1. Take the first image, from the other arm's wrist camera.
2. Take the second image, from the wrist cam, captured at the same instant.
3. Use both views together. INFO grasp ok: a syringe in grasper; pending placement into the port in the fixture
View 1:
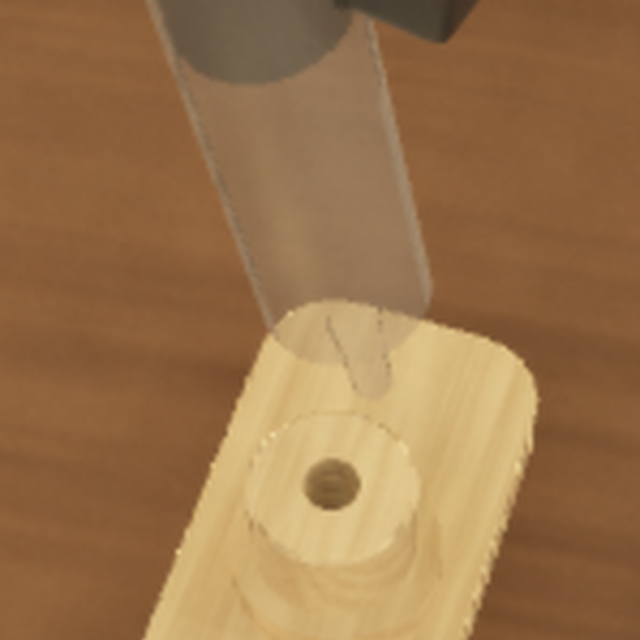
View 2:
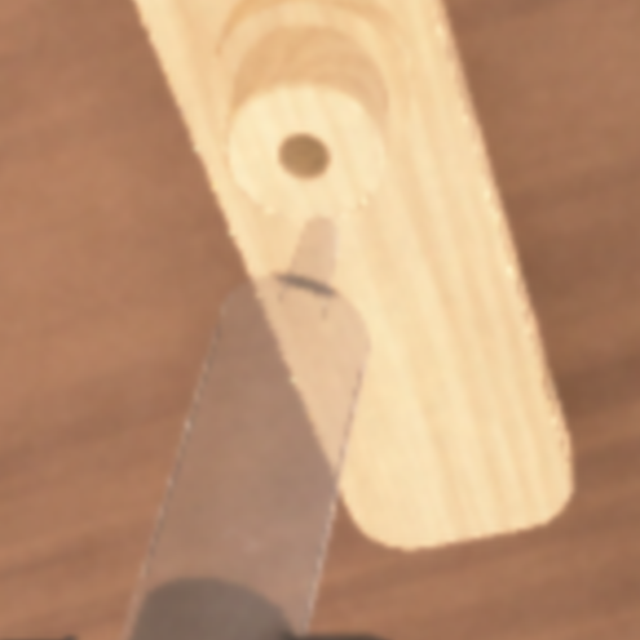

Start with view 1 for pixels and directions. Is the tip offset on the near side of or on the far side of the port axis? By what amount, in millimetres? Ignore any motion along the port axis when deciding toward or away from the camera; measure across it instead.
0.4 mm to the far side

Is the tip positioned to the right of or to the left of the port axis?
right

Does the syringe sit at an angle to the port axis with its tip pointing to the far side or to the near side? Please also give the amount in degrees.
0.0 deg

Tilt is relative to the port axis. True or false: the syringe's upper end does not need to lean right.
false

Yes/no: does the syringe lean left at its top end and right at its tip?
yes
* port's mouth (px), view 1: [331, 484]
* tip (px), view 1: [373, 383]
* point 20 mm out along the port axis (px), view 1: [323, 350]
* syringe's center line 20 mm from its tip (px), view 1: [326, 225]
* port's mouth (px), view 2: [304, 156]
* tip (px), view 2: [322, 231]
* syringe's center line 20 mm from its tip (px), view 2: [275, 407]
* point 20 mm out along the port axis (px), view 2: [287, 296]
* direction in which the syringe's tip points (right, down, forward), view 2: [0.08, -0.77, 0.63]
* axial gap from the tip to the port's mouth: 14.5 mm
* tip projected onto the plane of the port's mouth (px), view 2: [332, 133]
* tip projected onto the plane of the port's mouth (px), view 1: [374, 478]
